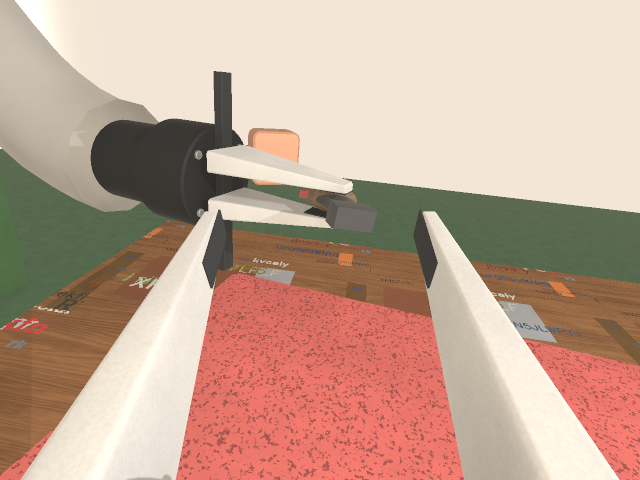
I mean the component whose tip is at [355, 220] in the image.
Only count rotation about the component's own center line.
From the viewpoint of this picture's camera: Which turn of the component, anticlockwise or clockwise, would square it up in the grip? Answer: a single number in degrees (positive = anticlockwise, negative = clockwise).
8
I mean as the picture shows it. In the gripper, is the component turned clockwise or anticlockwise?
Clockwise
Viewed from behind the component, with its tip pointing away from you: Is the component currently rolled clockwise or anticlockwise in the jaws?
Anticlockwise
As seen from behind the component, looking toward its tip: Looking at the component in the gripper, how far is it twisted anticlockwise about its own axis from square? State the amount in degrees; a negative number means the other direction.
8
